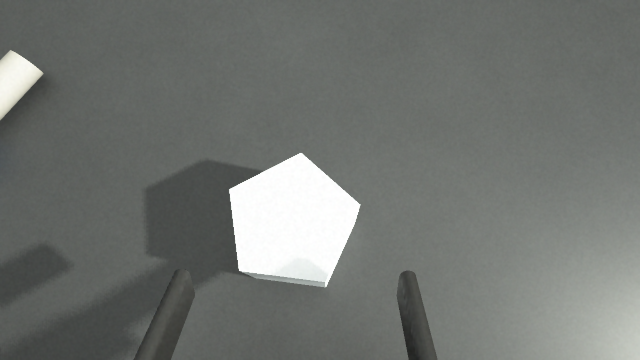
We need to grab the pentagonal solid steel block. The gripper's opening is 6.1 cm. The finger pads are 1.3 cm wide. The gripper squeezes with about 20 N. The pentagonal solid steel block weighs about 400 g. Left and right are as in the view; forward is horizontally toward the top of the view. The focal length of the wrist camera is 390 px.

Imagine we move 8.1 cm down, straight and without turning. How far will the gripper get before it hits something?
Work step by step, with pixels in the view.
Path of the gripper's tip: (295, 282) to (308, 293)
Height above the table: 5.0 cm to -3.1 cm
After 4.6 cm, a finger hits the table at (383, 303).
Answer: About 4.6 cm
